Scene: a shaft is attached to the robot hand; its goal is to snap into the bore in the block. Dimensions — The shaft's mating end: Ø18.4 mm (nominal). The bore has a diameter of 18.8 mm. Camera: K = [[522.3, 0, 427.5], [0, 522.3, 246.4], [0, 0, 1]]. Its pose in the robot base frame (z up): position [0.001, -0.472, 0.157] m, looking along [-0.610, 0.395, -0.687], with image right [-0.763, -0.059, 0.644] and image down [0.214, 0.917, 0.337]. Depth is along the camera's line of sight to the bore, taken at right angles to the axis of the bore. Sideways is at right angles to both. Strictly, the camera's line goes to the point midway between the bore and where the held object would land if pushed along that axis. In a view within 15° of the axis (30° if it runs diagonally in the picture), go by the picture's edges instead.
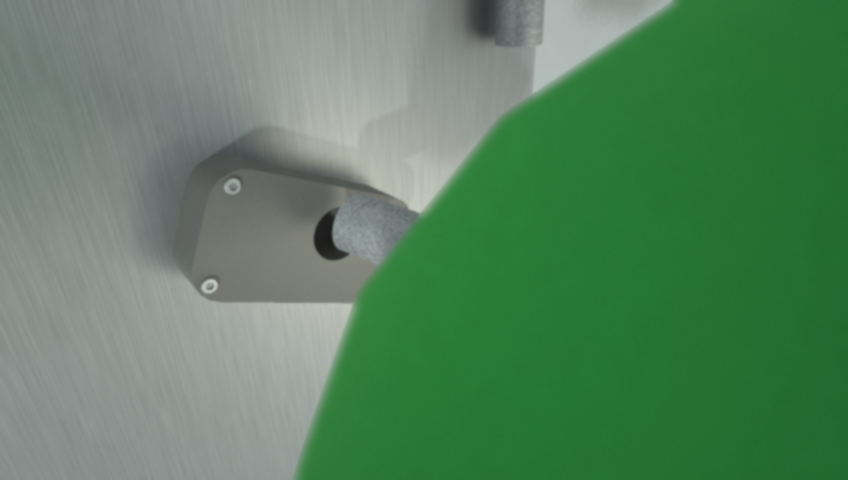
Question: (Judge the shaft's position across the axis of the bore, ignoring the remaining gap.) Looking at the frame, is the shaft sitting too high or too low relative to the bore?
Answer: Too high

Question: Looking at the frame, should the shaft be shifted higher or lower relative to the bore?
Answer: Lower

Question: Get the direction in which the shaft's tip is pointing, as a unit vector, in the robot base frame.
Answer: [0.37, -0.10, -0.92]

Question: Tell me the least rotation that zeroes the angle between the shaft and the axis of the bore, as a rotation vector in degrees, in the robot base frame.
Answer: [6, 22, 0]

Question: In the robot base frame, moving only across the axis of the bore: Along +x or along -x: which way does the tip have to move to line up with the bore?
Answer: -x

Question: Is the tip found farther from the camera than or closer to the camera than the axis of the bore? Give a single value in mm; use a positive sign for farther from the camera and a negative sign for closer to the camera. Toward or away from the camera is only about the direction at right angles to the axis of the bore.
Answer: -8.4

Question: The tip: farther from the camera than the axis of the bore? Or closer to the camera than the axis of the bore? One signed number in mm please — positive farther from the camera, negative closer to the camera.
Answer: -8.4

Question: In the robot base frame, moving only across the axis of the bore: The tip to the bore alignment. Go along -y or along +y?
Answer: +y

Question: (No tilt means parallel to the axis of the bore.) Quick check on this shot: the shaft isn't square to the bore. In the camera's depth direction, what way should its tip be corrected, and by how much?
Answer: Away from the camera, 21°

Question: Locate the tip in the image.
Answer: (351, 221)

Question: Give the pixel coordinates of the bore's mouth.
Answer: (338, 234)

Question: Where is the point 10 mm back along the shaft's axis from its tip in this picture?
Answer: (379, 231)

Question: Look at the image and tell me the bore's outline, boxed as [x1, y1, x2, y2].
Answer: [313, 206, 362, 260]

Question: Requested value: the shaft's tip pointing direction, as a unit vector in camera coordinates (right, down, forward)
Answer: [-0.87, -0.33, 0.37]

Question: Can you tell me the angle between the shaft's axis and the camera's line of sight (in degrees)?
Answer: 60

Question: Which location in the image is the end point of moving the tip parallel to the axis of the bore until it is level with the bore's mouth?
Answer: (329, 209)
